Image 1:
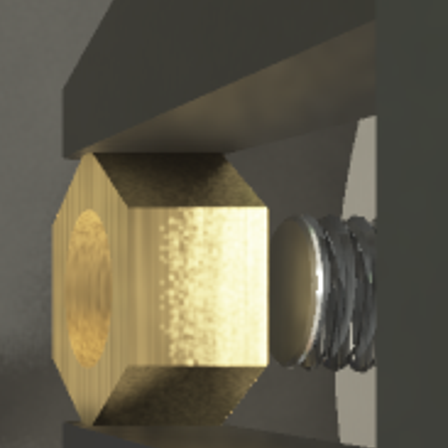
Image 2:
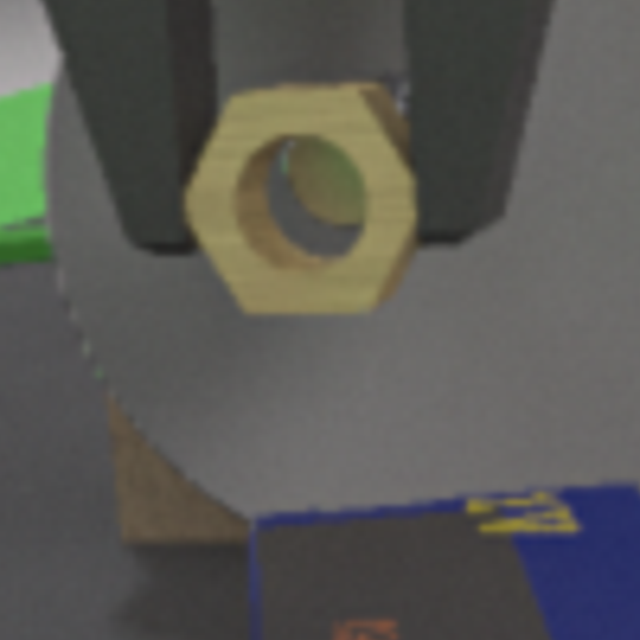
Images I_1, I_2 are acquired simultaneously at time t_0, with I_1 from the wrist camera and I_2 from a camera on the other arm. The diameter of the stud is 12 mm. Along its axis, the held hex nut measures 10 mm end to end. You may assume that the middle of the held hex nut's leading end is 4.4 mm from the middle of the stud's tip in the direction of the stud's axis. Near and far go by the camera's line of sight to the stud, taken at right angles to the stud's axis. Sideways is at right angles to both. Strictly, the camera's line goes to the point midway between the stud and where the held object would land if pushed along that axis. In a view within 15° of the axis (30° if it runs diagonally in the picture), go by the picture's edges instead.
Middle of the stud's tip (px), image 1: [284, 291]
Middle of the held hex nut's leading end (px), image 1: [218, 289]
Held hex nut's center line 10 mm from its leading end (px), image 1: [89, 289]
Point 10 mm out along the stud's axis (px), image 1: [150, 286]
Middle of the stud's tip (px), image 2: [343, 166]
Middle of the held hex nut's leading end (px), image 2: [330, 192]
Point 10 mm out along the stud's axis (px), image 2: [311, 184]
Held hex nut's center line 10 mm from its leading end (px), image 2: [301, 203]
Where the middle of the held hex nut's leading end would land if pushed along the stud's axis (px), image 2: [344, 184]
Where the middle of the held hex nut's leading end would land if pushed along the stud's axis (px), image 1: [277, 291]
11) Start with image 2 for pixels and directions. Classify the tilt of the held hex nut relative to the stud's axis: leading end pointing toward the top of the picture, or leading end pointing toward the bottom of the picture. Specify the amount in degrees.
Down, 3 degrees
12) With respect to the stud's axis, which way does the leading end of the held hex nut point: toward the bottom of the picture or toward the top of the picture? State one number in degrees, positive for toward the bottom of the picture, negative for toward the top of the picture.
3
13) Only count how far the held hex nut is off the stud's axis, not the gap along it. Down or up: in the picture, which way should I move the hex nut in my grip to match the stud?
up
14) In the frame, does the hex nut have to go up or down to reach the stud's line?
It has to go up in the frame.
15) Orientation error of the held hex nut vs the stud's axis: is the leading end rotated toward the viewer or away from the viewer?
Away
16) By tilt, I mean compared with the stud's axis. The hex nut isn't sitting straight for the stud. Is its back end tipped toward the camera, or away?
Toward
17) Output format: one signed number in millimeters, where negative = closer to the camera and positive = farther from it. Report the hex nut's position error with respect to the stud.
1
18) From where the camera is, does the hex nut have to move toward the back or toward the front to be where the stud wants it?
front
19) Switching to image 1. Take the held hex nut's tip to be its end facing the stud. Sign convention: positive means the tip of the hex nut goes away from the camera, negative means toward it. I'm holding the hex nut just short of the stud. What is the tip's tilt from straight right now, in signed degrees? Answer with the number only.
4
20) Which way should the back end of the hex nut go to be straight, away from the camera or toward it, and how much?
Away from the camera, 4 degrees.
